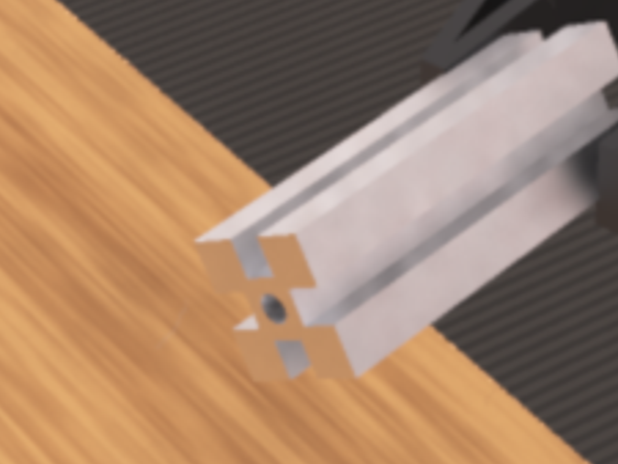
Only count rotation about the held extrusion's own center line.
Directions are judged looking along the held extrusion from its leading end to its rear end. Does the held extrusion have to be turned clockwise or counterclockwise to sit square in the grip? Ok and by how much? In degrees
29.6° clockwise
